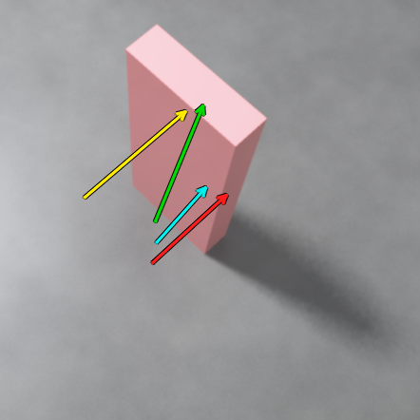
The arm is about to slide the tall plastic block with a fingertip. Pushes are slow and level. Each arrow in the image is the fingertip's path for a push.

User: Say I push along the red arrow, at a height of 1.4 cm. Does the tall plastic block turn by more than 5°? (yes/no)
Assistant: yes
